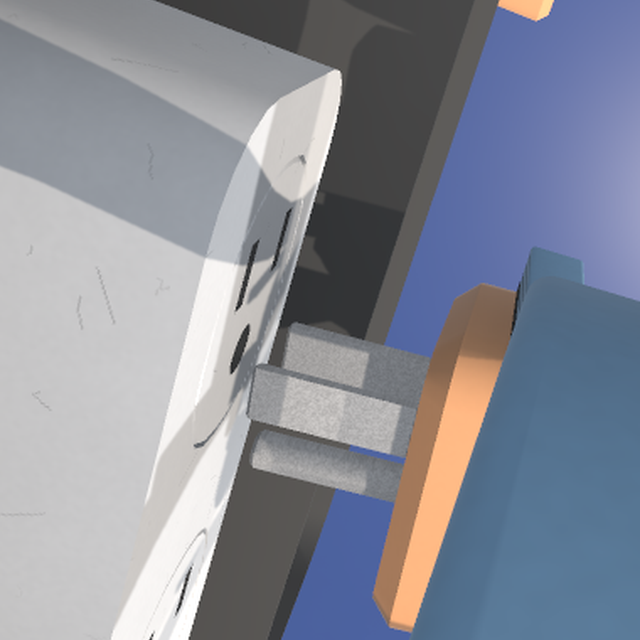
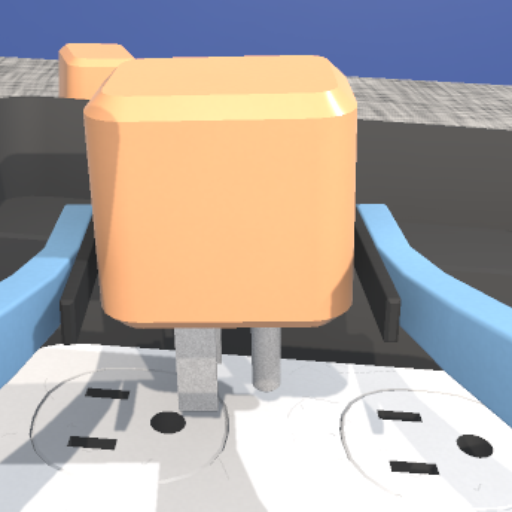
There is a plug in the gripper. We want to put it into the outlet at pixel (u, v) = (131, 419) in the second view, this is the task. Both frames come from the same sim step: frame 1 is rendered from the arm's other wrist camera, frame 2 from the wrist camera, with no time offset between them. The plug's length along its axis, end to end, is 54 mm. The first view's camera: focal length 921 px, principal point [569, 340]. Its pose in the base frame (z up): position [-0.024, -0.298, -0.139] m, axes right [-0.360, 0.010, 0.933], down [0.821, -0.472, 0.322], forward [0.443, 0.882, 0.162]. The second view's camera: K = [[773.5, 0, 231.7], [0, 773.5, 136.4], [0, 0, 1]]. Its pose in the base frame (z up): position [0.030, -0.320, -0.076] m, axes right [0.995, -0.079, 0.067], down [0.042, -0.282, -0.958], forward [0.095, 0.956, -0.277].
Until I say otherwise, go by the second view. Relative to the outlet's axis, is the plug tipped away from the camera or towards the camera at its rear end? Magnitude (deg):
towards, 2°
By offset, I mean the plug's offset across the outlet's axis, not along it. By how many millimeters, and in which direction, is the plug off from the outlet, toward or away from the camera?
6.4 mm away from the camera
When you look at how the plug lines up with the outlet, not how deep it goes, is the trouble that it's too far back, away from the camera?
Yes
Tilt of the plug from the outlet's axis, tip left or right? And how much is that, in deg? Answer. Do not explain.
right, 6°
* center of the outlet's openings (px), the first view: [253, 300]
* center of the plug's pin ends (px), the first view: [262, 405]
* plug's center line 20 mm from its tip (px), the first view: [427, 447]
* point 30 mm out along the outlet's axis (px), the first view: [523, 390]
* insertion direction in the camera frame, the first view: [-0.93, -0.32, -0.16]
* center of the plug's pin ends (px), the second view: [231, 385]
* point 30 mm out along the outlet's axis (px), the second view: [138, 248]
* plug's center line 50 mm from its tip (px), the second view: [222, 101]
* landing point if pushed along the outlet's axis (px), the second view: [230, 399]
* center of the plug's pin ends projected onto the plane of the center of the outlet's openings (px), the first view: [238, 397]
